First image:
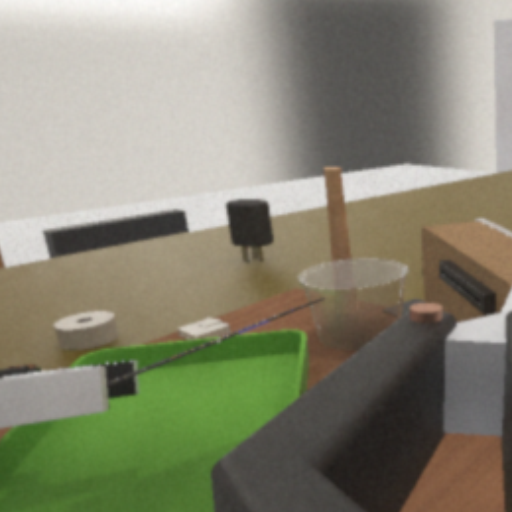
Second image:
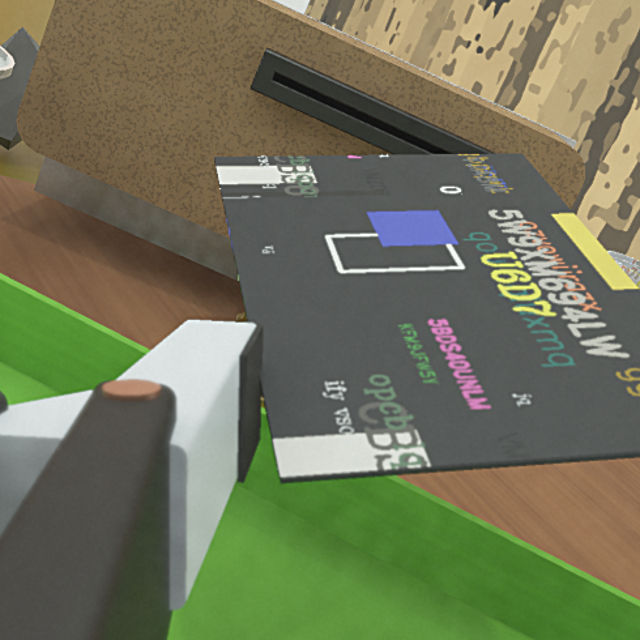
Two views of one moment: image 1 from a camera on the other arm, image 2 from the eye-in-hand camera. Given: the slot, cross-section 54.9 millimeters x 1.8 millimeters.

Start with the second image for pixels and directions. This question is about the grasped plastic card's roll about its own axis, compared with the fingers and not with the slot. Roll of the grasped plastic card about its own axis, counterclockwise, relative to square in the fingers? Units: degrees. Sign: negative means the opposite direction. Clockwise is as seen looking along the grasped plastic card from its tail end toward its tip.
-2
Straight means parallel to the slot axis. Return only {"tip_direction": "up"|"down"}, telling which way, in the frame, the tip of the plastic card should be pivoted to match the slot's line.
{"tip_direction": "down"}
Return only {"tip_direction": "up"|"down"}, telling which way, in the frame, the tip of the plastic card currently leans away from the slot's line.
{"tip_direction": "up"}
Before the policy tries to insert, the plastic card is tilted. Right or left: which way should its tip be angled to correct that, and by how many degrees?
Right, 14 degrees
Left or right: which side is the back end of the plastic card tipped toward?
Right
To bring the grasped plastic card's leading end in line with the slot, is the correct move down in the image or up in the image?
down
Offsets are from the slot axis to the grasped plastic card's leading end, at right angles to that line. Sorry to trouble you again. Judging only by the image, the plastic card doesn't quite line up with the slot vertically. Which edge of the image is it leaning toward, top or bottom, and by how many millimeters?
Top, 1.3 mm
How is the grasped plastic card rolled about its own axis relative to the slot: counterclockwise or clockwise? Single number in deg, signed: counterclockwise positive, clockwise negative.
21
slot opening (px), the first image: (459, 285)
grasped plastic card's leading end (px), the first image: (302, 306)
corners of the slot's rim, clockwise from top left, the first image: (441, 270), (479, 300), (480, 304), (441, 273)
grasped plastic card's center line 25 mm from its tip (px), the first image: (246, 328)
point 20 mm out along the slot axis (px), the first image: (420, 291)
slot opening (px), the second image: (378, 124)
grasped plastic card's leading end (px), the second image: (372, 157)
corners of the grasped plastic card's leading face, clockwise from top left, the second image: (222, 156), (514, 153), (513, 157), (222, 161)
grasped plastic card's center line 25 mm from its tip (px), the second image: (405, 218)
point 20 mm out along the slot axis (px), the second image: (375, 133)
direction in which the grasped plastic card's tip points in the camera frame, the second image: [-0.20, -0.52, 0.83]
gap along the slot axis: 74.1 mm
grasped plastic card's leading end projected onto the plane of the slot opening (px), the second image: (386, 119)
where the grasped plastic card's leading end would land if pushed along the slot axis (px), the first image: (460, 282)
